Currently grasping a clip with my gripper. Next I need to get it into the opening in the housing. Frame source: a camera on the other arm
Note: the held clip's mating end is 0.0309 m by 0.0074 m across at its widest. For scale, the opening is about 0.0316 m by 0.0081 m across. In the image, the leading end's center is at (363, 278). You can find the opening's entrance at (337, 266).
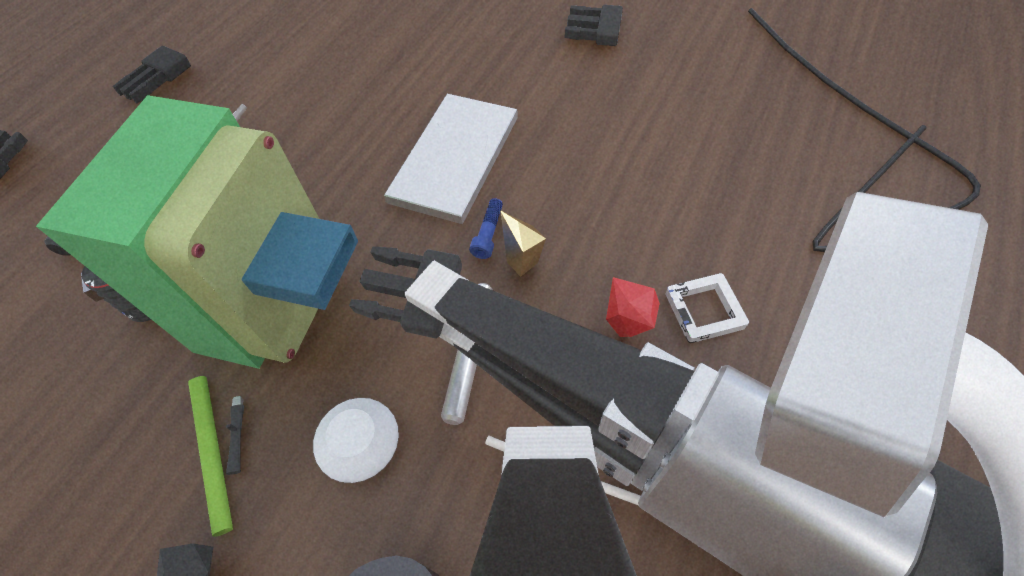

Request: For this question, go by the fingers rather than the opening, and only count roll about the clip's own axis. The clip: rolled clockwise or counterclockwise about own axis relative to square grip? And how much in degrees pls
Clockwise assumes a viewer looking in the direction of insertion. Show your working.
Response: Across its leading end, its midline runs from (351, 309) to (375, 250)
Square in the fingers, that would run from (350, 307) to (376, 251)
So it's rolled about 6° counterclockwise
Answer: Counterclockwise, 6°
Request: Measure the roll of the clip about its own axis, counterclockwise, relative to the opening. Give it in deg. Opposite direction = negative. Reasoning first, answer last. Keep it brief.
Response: Across its leading end, its midline runs from (351, 309) to (375, 250)
Matched to the opening, that would run from (350, 307) to (376, 251)
So it's rolled about 6° counterclockwise
Answer: 6
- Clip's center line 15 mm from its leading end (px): (397, 285)
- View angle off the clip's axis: 66°
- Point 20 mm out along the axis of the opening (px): (382, 275)
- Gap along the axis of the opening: 11.7 mm
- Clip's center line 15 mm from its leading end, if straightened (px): (397, 285)
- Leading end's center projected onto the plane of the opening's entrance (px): (337, 273)
